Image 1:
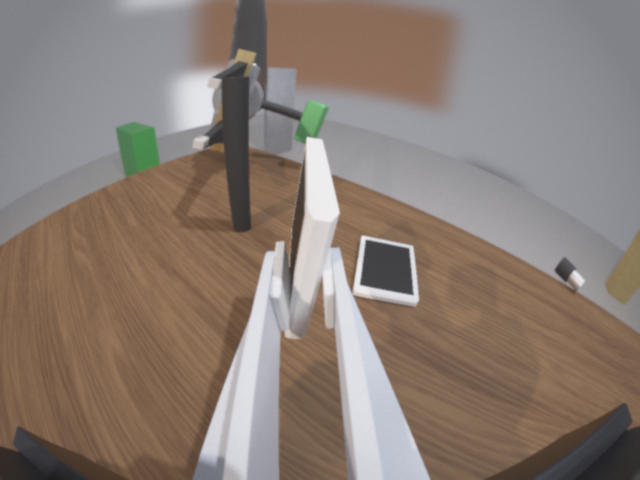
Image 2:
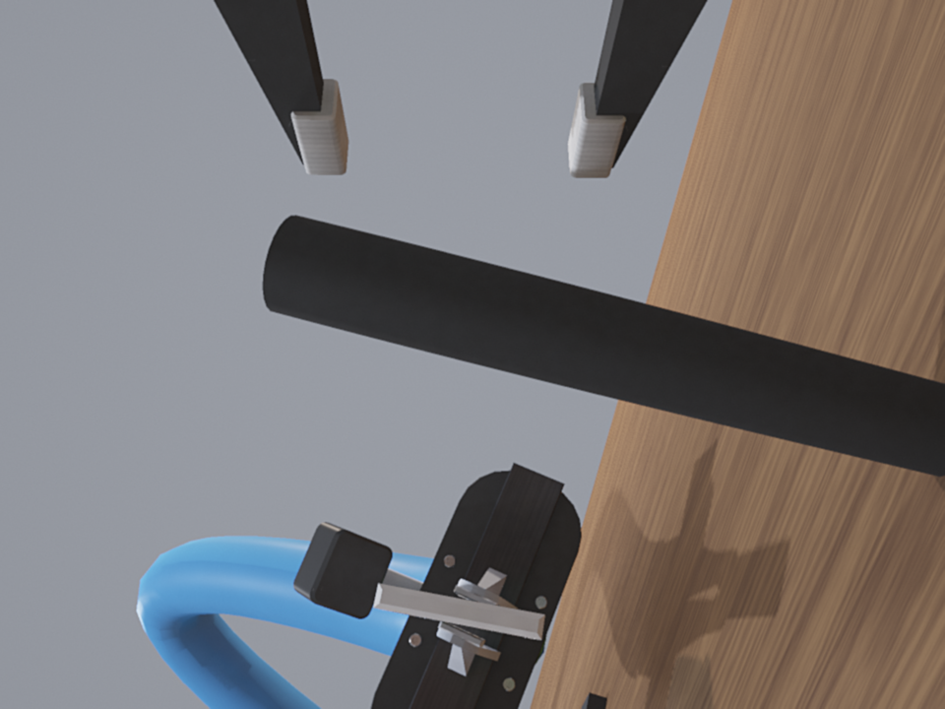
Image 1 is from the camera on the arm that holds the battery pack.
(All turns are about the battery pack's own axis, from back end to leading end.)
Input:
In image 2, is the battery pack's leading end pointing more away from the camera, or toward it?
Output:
Toward
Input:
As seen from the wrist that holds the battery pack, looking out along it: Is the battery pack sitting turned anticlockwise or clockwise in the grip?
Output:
Clockwise
